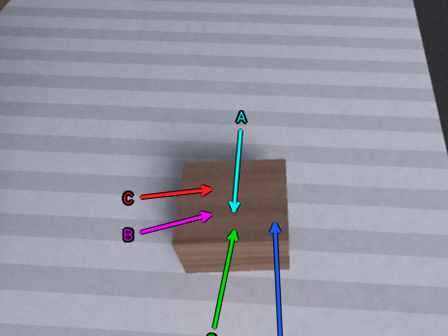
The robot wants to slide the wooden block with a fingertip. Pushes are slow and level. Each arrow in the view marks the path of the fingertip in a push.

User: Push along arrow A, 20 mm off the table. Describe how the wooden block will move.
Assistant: It slides along with almost no turn.
